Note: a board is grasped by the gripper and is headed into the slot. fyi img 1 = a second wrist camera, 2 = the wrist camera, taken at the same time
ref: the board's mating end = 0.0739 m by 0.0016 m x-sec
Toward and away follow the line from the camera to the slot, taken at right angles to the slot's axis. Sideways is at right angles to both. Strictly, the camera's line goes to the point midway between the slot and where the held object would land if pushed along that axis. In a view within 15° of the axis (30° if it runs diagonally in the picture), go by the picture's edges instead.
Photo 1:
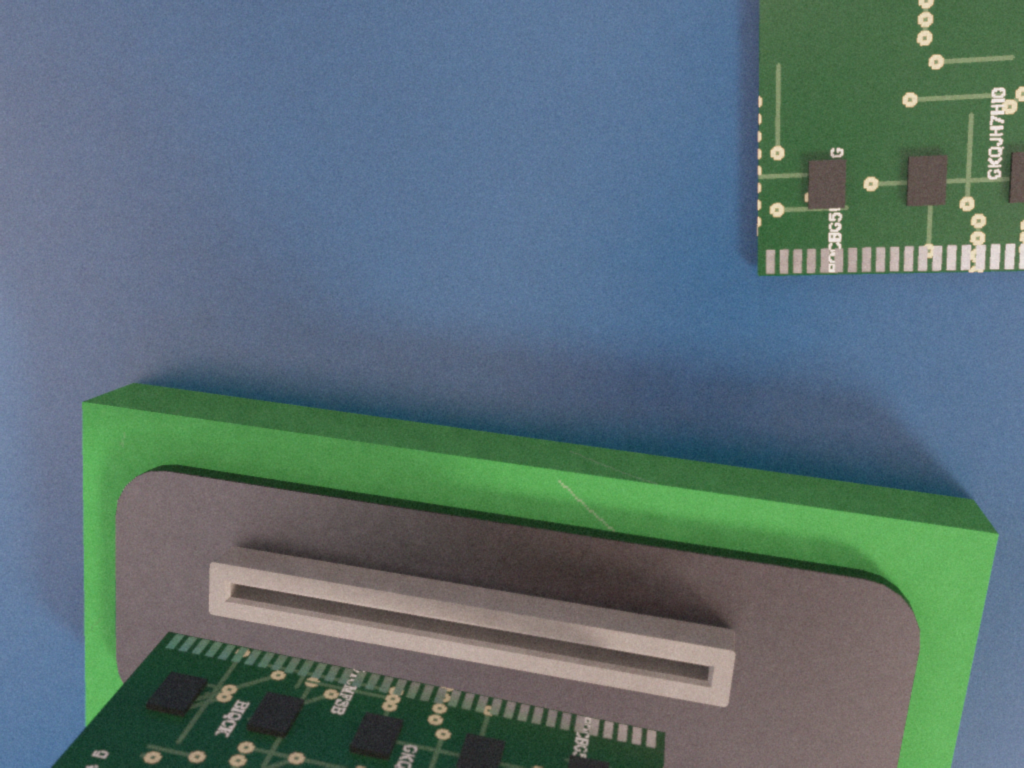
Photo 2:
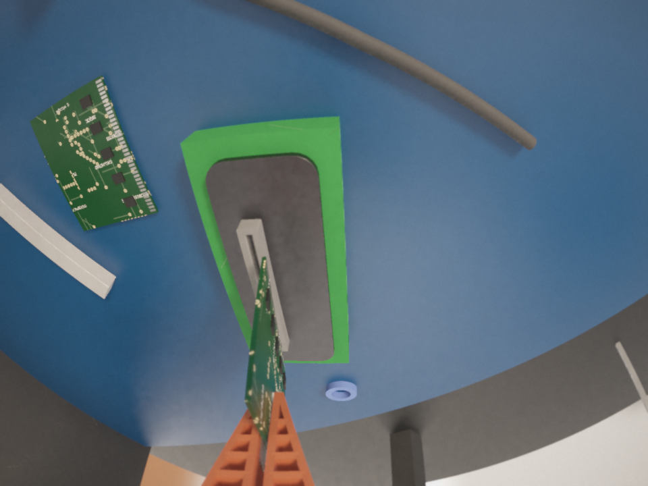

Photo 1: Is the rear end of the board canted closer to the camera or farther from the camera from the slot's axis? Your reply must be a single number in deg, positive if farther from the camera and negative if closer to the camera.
5
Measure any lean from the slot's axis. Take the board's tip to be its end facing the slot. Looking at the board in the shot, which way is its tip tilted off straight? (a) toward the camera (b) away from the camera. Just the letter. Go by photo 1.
a
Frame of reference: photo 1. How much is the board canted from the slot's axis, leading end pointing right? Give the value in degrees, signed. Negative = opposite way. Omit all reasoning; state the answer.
-5
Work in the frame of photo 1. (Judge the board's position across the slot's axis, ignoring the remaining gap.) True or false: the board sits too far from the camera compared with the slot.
True
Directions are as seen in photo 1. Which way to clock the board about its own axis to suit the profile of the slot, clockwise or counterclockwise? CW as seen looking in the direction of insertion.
Counterclockwise
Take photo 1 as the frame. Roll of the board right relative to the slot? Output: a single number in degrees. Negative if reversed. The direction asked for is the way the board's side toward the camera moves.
3
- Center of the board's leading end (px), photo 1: [409, 684]
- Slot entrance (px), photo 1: [458, 631]
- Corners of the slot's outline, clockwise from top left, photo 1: [233, 585], [703, 667], [701, 682], [233, 599]
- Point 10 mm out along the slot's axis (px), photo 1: [440, 662]
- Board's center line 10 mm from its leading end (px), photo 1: [390, 728]
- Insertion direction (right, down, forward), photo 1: [0.20, -0.21, 0.96]
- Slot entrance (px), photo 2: [265, 301]
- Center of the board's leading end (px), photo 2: [275, 322]
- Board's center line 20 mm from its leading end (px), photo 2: [273, 357]
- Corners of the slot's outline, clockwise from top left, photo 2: [245, 237], [251, 237], [281, 346], [276, 346]
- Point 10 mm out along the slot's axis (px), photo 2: [261, 317]
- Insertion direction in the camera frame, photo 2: [0.04, -0.60, 0.80]
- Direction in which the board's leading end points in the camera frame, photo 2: [-0.07, -0.56, 0.83]
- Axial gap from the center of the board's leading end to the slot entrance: 8.5 mm
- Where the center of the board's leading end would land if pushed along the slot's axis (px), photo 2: [277, 308]
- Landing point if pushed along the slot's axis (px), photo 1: [426, 656]
